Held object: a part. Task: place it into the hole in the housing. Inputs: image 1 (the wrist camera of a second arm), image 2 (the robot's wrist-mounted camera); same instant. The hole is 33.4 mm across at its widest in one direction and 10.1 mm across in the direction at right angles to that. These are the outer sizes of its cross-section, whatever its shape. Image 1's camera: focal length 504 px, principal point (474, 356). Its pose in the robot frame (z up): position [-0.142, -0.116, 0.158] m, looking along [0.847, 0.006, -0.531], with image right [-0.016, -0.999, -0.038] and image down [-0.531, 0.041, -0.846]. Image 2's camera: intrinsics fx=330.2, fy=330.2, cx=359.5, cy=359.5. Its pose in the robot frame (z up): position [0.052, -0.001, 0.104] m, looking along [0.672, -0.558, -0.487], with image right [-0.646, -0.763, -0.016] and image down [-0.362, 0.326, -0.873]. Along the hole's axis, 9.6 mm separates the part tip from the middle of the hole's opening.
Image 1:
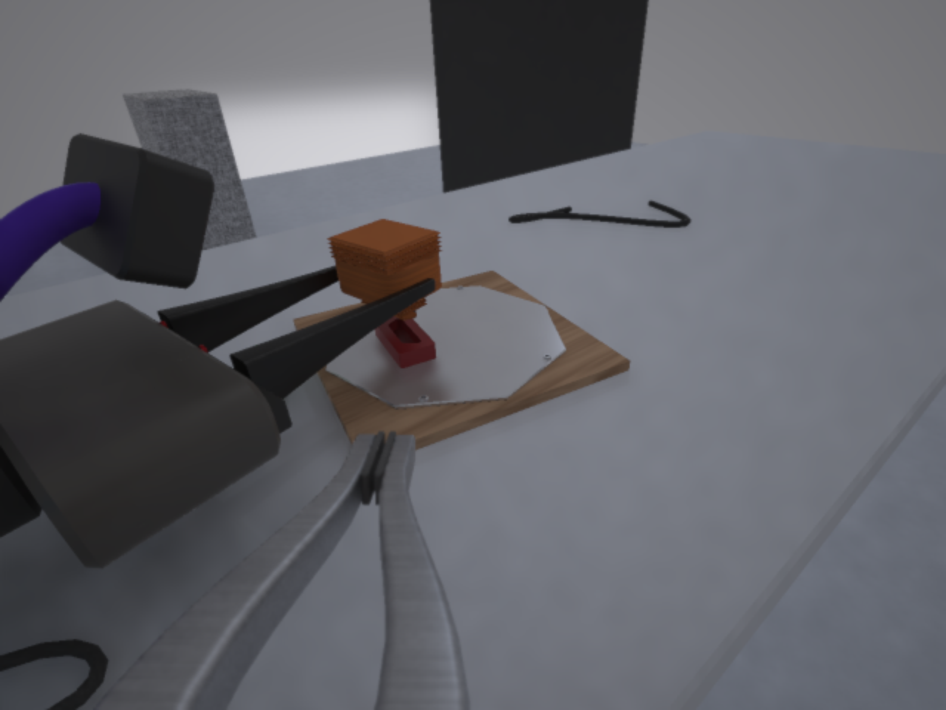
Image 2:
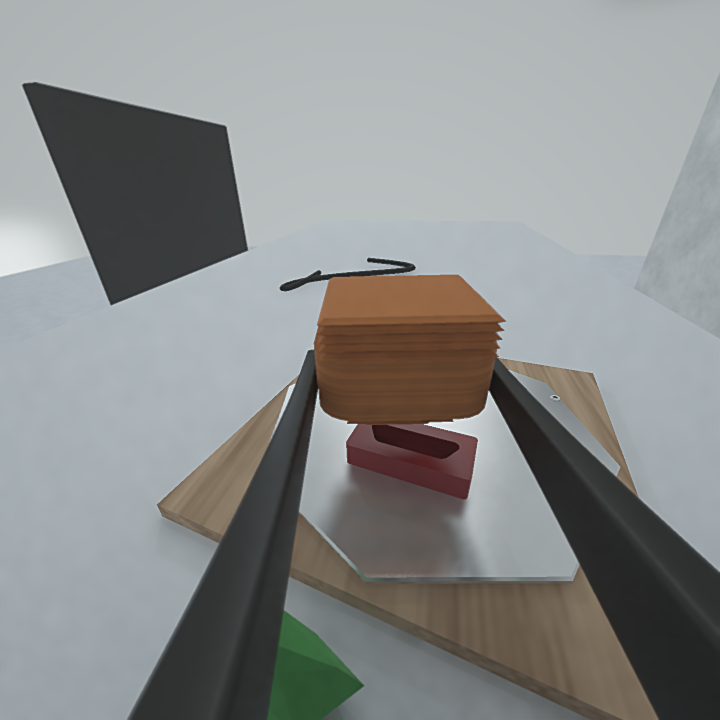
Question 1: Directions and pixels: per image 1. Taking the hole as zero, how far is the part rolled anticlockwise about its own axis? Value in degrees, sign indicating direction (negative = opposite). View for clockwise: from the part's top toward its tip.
23

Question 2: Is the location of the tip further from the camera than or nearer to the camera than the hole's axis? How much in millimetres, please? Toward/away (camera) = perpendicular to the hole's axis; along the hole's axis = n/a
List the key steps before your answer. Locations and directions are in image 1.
Image 1: tip at (394, 313), hole at (402, 331)
Image 2: tip at (396, 418), hole at (411, 440)
Let g be the gap along the axis, d the offset away from image 1's camera, and s the offset to the right in image 1
s ≈ -3.1 mm
In image 1 it looks 10.9 mm out along the axis: 0.88 g + 0.48 d = 10.9
In image 2 it looks -6.0 mm across the axis (right is positive): -0.87 d + 0.48 s = -6.0
Solving: g = 9.6 mm, d = 5.2 mm
Answer: Further, 5.2 mm

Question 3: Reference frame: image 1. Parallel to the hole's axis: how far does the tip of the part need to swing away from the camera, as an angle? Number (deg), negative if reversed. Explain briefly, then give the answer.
Tip at (394, 313)
30 mm back along its center line: (387, 263)
If it were straight, that would be at (388, 263)
The difference has a component of 0.0 px further from the camera
At about 0.68 px/mm, that's 0.0 / 0.68 = 0.0 mm
Its top leans asin(0.0 / 30) = 0° that way
Answer: 0

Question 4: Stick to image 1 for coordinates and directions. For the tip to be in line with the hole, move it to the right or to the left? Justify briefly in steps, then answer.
Tip at (394, 313), hole at (402, 331)
Gap along the axis ≈ 9.6 mm
Pushed straight in, it lands at (397, 328)
Its miss has a component of 5.4 px to the left
Scale that way ≈ 1.75 px/mm
Offset = 5.4 / 1.75 = 3.1 mm
Answer: Right

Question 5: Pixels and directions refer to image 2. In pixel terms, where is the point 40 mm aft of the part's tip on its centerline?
(401, 313)

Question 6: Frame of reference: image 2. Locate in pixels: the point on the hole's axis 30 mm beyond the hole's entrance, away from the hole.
(417, 371)

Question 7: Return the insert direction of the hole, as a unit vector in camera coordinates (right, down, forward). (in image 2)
[0.02, 0.87, 0.49]

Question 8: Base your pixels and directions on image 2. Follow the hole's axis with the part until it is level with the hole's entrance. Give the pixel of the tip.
(395, 439)

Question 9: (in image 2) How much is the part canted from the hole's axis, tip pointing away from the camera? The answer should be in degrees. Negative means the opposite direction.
0
